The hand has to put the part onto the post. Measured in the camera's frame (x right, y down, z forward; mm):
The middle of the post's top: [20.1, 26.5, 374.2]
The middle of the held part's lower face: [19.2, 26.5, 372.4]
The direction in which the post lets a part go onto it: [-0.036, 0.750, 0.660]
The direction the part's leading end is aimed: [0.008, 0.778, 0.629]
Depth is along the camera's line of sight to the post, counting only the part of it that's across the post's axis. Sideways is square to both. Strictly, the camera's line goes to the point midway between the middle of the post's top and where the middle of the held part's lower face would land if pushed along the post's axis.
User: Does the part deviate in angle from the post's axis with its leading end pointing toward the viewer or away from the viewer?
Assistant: Toward
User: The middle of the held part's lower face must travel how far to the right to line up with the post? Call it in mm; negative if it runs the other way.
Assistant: 1
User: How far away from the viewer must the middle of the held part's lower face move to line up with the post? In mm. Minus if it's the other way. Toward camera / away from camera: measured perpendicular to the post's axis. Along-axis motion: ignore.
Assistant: 1
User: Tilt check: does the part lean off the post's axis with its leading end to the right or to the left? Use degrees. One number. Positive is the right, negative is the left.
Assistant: 3
